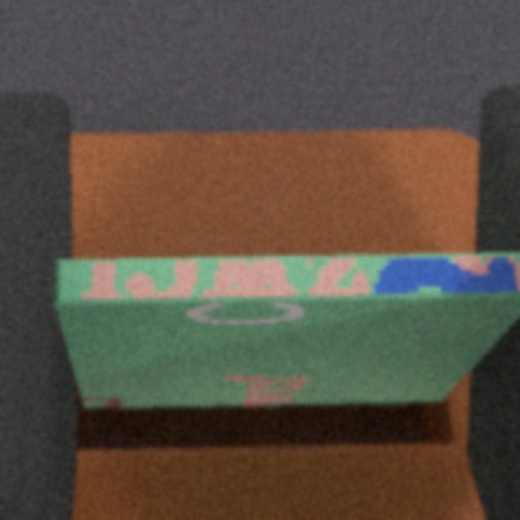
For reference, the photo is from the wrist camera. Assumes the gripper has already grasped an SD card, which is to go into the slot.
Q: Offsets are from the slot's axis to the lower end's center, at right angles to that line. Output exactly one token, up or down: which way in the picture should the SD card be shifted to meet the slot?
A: down

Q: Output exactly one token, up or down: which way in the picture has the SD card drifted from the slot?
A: up

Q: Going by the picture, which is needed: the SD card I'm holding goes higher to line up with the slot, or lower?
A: lower
